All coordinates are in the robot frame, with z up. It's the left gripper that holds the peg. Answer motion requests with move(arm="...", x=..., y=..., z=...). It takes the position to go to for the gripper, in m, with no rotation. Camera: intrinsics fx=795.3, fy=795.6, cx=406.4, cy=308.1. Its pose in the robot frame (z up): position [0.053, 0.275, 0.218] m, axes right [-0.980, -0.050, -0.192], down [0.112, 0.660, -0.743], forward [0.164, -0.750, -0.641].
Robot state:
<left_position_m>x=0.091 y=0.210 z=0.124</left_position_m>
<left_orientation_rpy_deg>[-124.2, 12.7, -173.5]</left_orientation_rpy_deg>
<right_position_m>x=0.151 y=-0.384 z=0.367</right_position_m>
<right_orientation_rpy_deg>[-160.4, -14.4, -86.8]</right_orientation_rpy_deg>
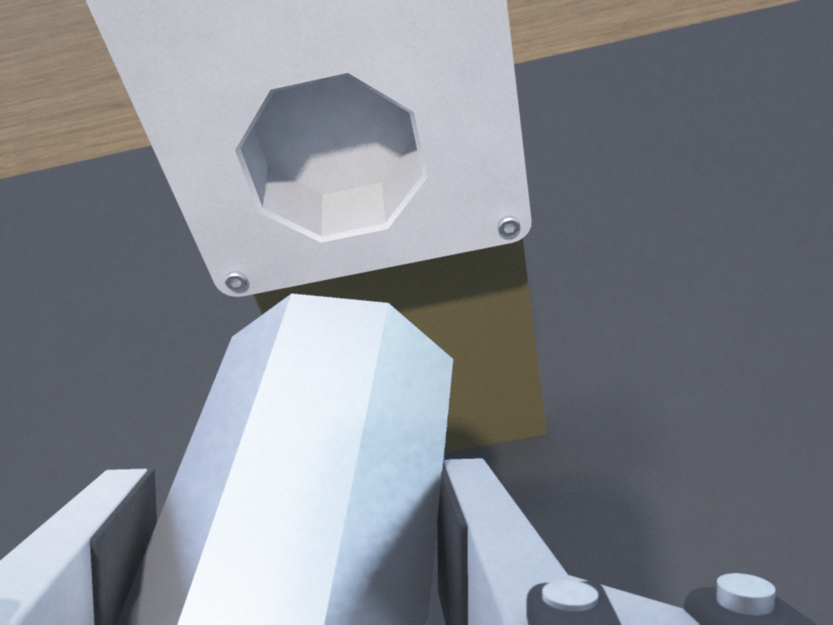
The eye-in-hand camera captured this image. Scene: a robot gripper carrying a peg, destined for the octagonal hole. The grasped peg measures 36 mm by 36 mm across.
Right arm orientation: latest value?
[-160.4, -14.4, -86.8]
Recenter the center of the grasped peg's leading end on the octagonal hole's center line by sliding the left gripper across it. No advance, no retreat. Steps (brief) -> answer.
Now at x=0.091 y=0.210 z=0.124
Move by x=0.000 y=0.000 z=0.006
x: 0.091 + 0.000 = 0.091
y: 0.210 + 0.000 = 0.210
z: 0.124 + 0.006 = 0.130
=> move(arm="left", x=0.091, y=0.210, z=0.130)
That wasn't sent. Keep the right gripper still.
move(arm="right", x=0.151, y=-0.384, z=0.367)
